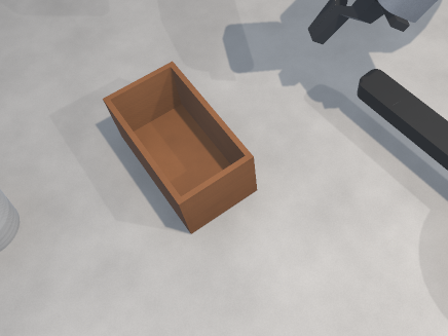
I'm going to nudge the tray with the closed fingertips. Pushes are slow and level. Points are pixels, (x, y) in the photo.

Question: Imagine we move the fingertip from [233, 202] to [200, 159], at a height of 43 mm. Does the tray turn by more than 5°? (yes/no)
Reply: no
